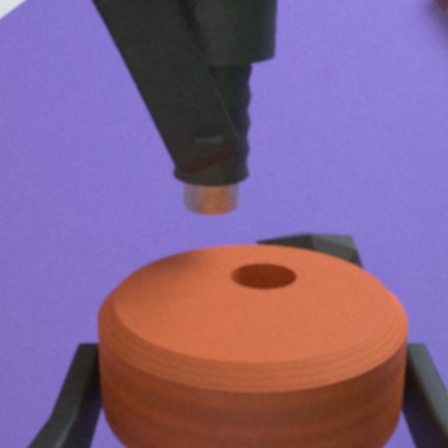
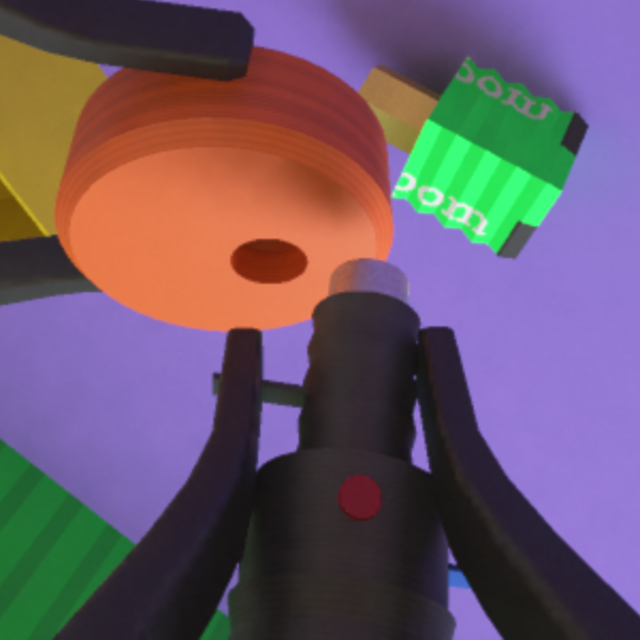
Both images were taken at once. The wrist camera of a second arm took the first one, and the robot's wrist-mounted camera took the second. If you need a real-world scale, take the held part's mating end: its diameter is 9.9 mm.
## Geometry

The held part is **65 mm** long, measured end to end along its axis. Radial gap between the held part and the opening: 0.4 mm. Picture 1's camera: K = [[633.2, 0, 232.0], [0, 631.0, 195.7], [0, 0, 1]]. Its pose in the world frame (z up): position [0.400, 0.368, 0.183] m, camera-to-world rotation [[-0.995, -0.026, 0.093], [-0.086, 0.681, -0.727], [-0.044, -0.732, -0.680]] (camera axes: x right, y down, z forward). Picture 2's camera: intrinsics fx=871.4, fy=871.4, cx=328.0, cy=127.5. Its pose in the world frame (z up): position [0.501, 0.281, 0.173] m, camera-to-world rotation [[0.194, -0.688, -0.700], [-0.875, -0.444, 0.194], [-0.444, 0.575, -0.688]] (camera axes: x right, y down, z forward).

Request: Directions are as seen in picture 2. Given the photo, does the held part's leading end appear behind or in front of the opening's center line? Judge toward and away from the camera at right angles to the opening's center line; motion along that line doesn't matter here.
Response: In front
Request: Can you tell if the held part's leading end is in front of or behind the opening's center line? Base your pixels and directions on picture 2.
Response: In front
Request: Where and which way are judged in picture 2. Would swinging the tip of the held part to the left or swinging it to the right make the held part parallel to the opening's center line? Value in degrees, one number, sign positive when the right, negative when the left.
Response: -6
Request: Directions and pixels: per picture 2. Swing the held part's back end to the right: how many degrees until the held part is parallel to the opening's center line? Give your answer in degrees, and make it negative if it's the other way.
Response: +6
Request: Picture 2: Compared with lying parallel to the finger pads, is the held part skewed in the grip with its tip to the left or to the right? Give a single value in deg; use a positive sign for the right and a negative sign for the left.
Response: +7
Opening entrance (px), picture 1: (263, 275)
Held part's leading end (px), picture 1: (211, 204)
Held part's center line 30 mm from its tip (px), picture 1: (212, 28)
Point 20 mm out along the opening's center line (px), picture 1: (265, 152)
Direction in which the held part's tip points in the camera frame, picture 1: [-0.02, 0.93, 0.38]
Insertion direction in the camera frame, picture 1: [0.00, 0.96, 0.27]
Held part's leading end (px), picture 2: (369, 280)
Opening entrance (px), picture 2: (269, 262)
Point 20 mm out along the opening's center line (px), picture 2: (262, 398)
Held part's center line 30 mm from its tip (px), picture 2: (347, 530)
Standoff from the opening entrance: 8.2 mm
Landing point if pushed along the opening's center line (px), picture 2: (367, 228)
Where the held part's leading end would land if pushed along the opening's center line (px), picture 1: (211, 248)
